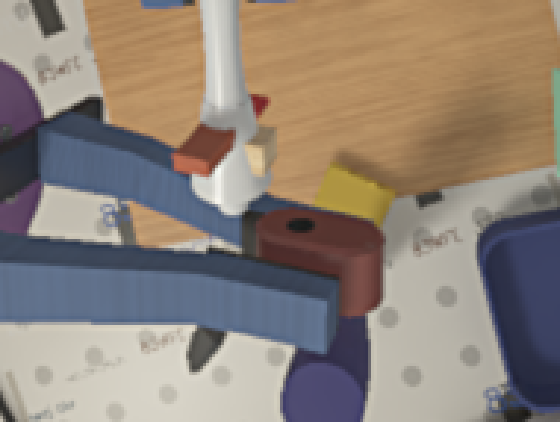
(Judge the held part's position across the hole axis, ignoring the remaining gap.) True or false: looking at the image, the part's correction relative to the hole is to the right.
True
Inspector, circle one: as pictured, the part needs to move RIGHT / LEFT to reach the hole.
Right
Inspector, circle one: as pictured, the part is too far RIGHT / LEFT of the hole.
Left
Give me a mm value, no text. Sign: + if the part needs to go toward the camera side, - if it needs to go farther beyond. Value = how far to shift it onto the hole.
-4.6
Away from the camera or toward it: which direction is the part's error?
Toward the camera.
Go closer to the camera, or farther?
Farther.
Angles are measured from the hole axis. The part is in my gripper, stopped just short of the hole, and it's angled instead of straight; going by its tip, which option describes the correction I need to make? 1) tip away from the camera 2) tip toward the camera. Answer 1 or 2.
2
